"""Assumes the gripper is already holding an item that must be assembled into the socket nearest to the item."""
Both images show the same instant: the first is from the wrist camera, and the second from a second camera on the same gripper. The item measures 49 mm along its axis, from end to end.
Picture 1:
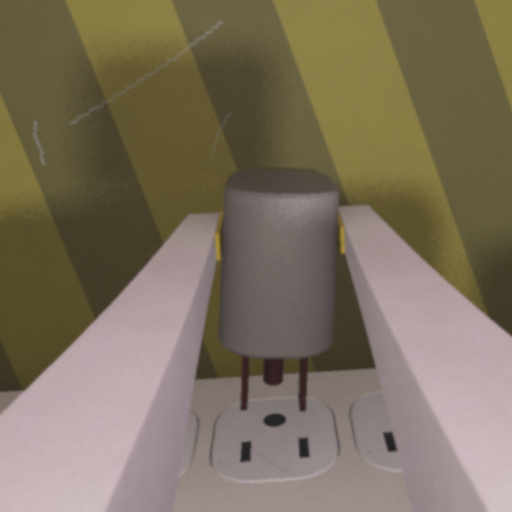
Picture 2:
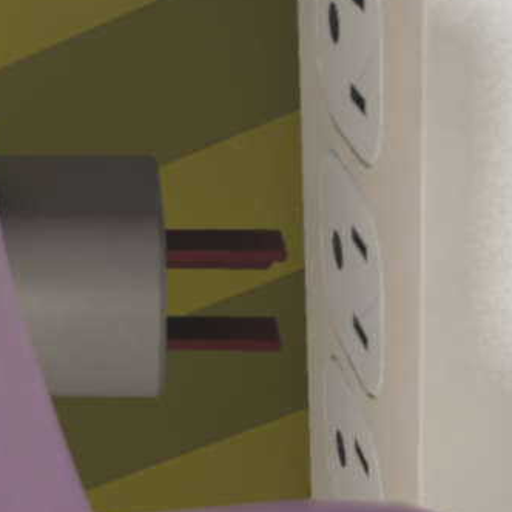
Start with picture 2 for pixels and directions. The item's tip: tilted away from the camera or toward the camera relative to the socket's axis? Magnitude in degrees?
2 deg toward
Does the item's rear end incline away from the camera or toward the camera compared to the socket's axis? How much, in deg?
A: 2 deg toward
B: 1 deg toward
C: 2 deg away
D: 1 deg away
C
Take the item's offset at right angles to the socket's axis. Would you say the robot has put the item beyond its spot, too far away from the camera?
Yes
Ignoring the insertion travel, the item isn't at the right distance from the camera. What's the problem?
It's too far from the camera.
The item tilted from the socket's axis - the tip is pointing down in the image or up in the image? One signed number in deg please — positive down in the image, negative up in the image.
6
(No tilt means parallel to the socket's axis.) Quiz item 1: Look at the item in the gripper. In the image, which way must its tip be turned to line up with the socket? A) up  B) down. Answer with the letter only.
A
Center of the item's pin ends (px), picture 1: (273, 394)
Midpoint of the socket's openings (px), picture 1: (274, 435)
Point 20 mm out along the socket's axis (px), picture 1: (271, 350)
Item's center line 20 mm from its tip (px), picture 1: (276, 306)
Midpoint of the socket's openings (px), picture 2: (349, 269)
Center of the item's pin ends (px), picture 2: (277, 272)
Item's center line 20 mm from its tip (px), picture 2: (123, 270)
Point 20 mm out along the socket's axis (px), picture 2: (195, 285)
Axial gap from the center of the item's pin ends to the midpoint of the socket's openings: 9.0 mm
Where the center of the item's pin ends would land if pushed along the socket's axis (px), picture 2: (346, 265)
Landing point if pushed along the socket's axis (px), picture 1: (274, 431)
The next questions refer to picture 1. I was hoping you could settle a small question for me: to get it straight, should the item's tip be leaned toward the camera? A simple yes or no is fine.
No
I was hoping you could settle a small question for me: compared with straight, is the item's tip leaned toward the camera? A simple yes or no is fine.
Yes
